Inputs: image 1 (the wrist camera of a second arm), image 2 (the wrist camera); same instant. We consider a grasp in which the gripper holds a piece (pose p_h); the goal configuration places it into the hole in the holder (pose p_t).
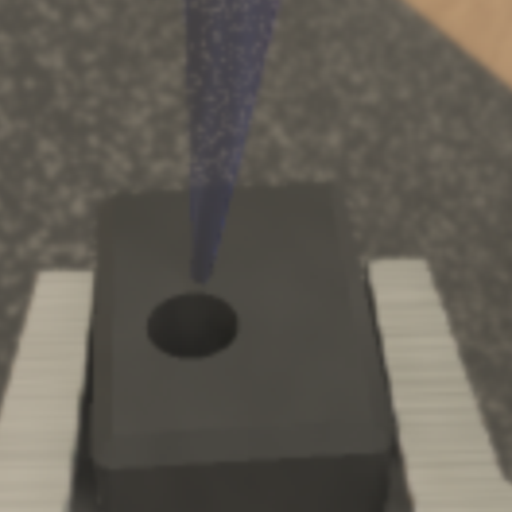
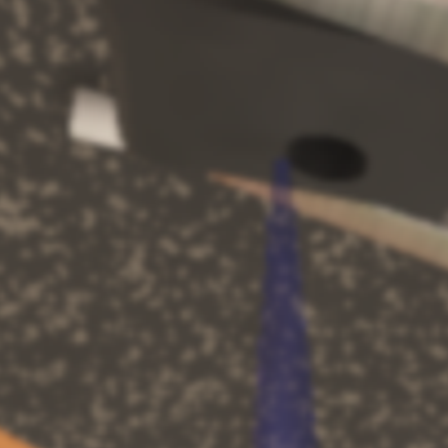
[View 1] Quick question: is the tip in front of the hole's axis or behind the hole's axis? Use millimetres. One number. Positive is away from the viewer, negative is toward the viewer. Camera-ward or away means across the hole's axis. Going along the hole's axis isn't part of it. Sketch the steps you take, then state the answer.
View 1: tip at (201, 277), hole at (192, 325)
View 2: tip at (281, 163), hole at (327, 159)
Let g be the gap along the axis, d the offset away from view 1's camera, and s the offset to the right in view 1
s ≈ 1.2 mm
In view 1 it looks 4.9 mm out along the axis: 0.7 g + 0.71 d = 4.9
In view 2 it looks -4.8 mm across the axis (right is positive): -1.0 d = -4.8
Solving: g = 2.1 mm, d = 4.8 mm
=> +4.8
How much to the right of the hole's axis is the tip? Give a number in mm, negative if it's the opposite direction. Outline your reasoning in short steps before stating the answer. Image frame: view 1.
Tip at (201, 277), hole at (192, 325)
Gap along the axis ≈ 2.1 mm
Pushed straight in, it lands at (202, 292)
Its miss has a component of 11.2 px to the right
Scale that way ≈ 9.64 px/mm
Offset = 11.2 / 9.64 = 1.2 mm
=> +1.2
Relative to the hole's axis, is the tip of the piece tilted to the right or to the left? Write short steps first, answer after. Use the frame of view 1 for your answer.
Tip at (201, 277)
30 mm back along its center line: (224, 60)
If it were straight, that would be at (187, 18)
The difference has a component of 33.6 px to the right
At about 11.97 px/mm, that's 33.6 / 11.97 = 2.8 mm
Its rear end leans asin(2.8 / 30) = 5° that way, so its tip points to the left
=> left
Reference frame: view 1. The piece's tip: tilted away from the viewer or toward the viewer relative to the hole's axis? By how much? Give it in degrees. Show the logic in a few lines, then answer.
If it were straight, the piece would be seen about 47° from end-on
It's seen about 37° from end-on
Its rear end leans 47 - 37 = 10° toward the viewer, so its tip points away from the viewer
=> away, 10 deg
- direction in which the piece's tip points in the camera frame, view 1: [-0.08, 0.53, 0.85]
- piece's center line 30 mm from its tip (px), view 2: (284, 422)
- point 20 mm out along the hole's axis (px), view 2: (293, 331)
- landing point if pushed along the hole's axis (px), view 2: (285, 144)
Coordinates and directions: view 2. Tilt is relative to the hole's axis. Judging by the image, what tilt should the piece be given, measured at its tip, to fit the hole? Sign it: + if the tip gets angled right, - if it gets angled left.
11°
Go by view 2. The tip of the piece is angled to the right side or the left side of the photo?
It is angled to the left side.
